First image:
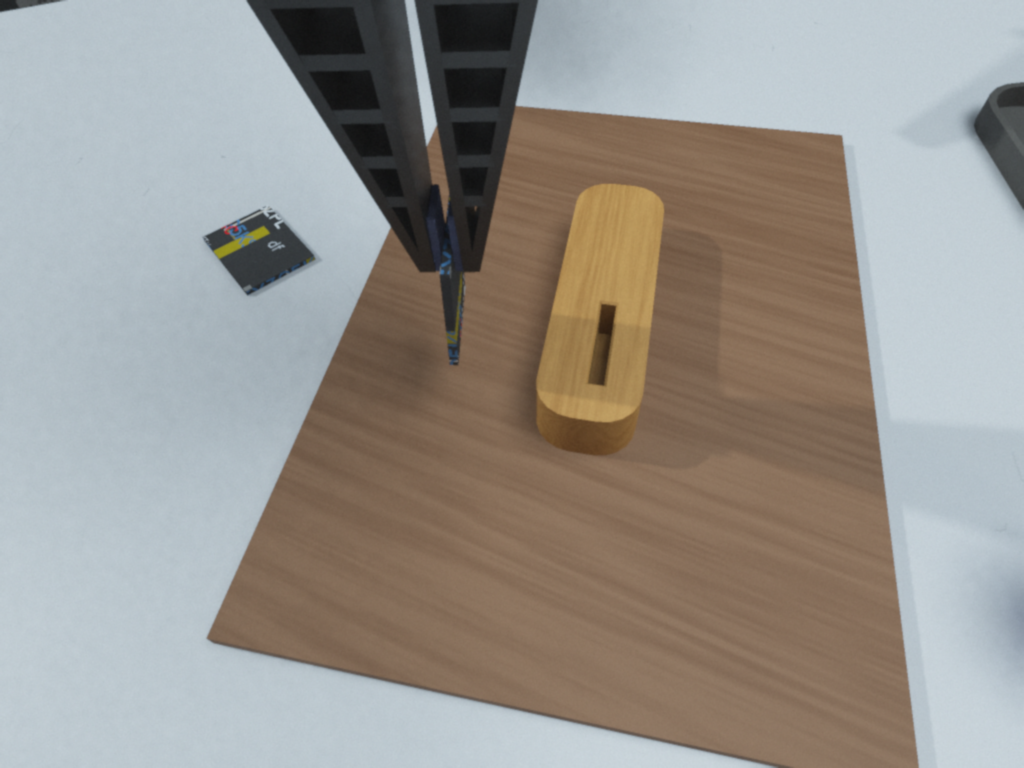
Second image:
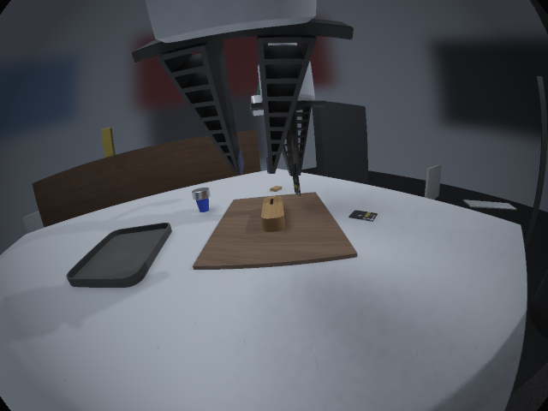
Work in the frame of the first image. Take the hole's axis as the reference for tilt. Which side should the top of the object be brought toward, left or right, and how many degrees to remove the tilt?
Left, 3°
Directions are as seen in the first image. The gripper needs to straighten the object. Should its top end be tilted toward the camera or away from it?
away
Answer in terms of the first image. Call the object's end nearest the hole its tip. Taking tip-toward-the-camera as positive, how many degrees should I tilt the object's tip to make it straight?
2 degrees
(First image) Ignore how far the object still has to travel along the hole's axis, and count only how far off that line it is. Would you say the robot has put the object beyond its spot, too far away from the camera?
Yes
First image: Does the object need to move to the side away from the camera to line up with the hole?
No
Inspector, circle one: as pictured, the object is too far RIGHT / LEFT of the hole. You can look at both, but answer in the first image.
Left
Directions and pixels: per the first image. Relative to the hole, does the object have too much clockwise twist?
No.
